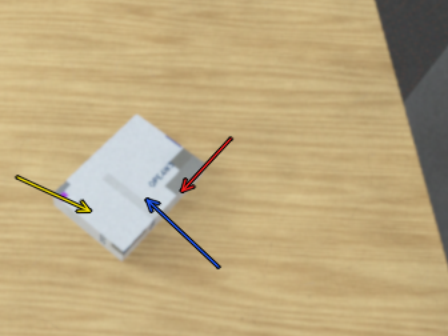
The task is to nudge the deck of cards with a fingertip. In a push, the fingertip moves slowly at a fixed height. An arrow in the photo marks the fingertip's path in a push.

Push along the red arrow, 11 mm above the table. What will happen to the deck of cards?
It slides, and turns clockwise by about 20° (seen from above).
